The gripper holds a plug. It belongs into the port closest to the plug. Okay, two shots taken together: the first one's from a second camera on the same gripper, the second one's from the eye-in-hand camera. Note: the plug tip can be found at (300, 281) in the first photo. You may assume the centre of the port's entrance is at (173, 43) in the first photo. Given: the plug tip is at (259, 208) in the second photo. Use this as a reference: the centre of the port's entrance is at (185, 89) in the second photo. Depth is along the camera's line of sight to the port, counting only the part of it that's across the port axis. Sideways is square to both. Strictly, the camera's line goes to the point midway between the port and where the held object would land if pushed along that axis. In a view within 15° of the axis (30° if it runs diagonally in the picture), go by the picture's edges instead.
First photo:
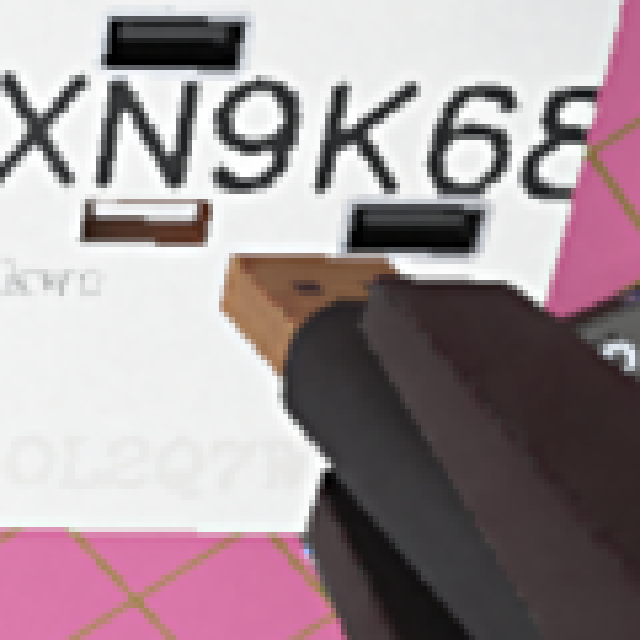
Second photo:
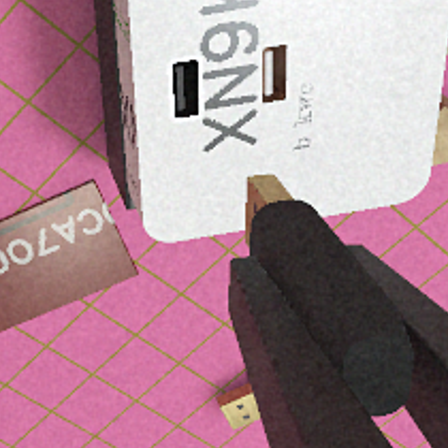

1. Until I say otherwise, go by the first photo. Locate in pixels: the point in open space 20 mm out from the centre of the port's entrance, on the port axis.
(228, 138)
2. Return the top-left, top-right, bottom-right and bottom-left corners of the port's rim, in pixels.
(107, 14), (248, 18), (238, 72), (100, 68)
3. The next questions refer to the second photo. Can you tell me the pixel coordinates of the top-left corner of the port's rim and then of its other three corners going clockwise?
(171, 63), (197, 58), (199, 115), (174, 119)
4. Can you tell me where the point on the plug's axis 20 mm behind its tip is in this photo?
(300, 267)
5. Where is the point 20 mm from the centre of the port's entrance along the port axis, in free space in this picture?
(215, 134)
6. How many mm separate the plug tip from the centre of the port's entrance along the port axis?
44.3 mm
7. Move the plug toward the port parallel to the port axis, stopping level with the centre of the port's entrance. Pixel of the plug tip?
(184, 94)
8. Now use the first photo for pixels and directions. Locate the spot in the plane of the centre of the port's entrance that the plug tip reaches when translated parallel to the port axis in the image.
(164, 39)
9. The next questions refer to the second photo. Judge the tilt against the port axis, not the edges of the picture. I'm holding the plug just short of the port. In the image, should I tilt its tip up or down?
Up
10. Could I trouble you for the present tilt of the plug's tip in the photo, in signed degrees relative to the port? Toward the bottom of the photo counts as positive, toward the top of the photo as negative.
+8°
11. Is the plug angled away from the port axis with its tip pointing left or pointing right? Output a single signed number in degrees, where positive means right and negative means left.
5
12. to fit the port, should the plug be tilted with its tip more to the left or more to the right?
left
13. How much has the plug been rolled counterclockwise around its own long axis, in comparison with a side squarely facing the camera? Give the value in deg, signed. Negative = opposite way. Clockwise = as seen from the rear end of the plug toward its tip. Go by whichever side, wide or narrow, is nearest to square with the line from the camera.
-31
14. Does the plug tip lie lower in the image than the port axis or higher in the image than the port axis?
lower
